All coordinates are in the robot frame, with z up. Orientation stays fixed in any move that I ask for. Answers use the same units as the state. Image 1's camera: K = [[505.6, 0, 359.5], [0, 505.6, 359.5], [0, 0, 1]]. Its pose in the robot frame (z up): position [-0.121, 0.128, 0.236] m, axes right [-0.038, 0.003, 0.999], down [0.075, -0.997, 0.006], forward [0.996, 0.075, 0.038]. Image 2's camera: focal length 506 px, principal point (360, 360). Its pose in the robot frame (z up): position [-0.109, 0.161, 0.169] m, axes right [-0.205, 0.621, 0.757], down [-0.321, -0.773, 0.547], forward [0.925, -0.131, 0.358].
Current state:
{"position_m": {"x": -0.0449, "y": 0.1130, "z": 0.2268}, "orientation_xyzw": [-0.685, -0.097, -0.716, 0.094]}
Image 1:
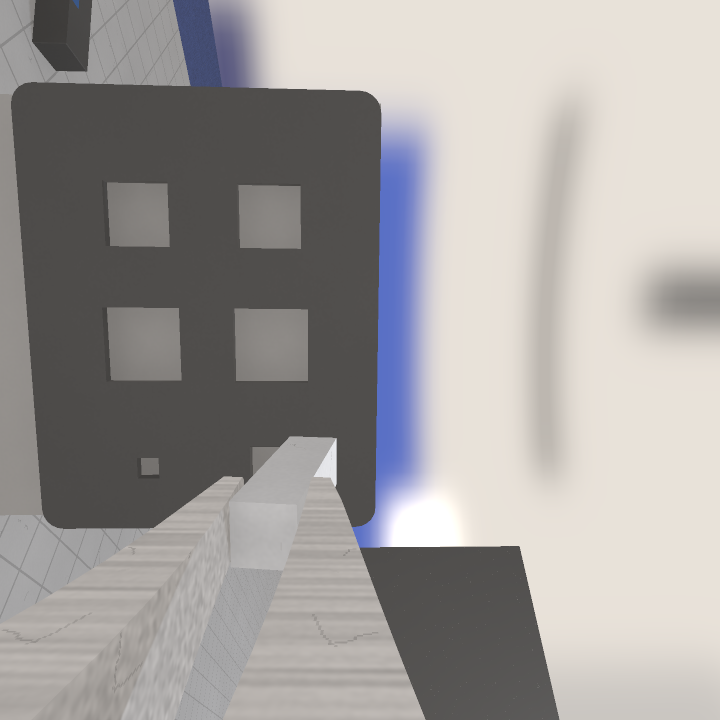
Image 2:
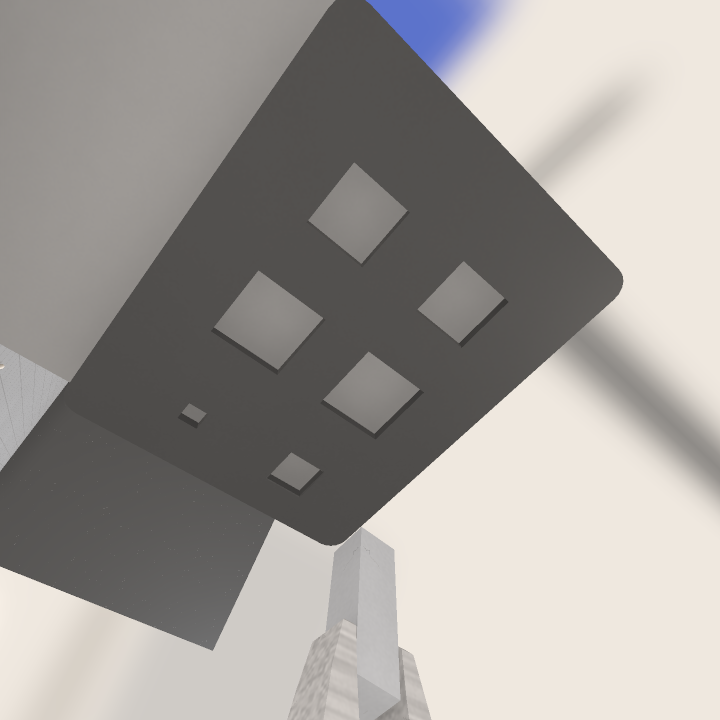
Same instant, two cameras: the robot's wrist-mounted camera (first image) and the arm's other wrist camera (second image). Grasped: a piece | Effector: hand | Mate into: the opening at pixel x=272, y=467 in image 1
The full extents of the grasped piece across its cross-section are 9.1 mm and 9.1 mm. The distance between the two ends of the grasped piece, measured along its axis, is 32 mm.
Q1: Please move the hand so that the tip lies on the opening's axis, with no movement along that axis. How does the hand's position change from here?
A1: {"x": 0.0022, "y": -0.0105, "z": -0.0114}

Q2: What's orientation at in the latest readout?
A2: [-0.685, -0.097, -0.716, 0.094]
